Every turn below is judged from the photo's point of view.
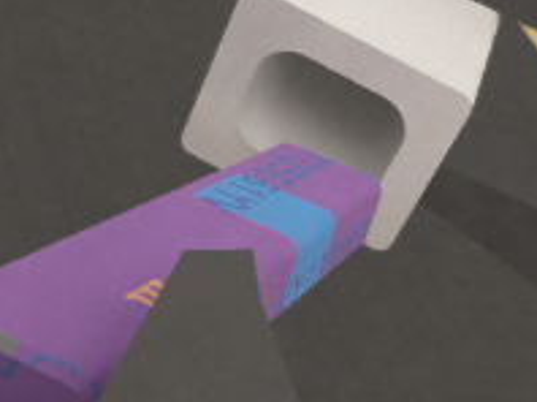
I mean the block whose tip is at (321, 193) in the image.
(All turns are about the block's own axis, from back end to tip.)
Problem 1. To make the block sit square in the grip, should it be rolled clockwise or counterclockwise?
counterclockwise
